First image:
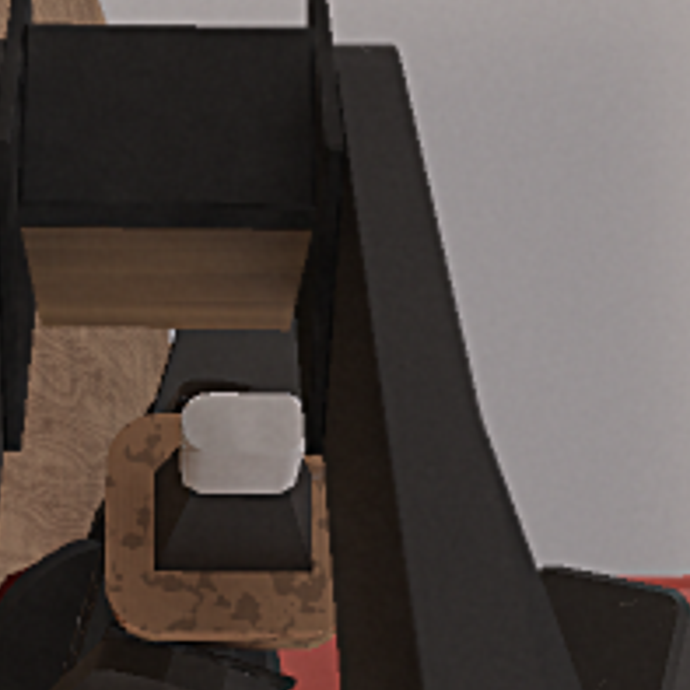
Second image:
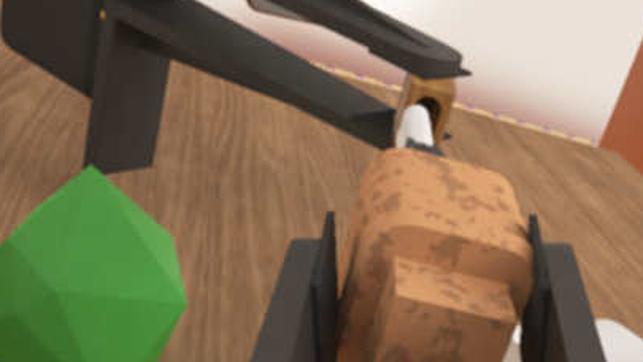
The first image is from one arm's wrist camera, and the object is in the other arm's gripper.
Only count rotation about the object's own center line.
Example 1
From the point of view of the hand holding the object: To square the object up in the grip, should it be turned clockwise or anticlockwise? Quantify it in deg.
16.2° anticlockwise

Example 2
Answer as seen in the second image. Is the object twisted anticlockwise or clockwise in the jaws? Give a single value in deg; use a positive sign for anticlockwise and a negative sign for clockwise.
-16.2
